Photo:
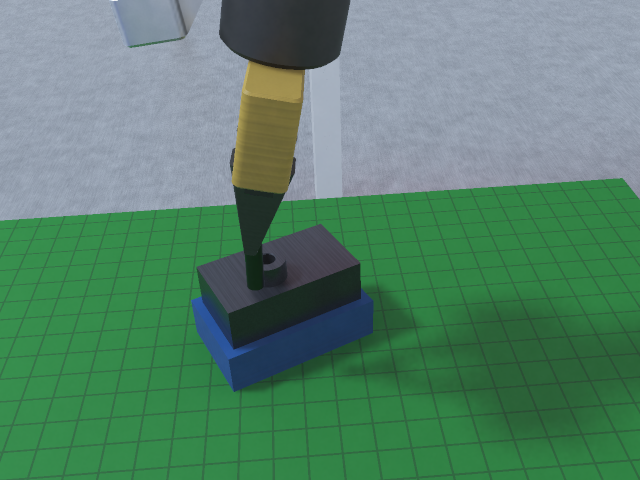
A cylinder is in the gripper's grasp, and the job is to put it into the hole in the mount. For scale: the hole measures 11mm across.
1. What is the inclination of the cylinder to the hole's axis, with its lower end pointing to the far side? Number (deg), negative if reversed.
-1.2
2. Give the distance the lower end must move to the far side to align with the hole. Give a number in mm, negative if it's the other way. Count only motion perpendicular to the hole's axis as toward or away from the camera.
28.7
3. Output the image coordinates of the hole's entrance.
(266, 258)
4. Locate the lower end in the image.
(255, 286)
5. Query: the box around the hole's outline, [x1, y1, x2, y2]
[258, 253, 275, 263]
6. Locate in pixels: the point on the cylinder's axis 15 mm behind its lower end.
(254, 266)
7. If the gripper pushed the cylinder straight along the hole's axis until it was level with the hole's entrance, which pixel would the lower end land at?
(256, 288)
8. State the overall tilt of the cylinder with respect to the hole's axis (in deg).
2.7 degrees
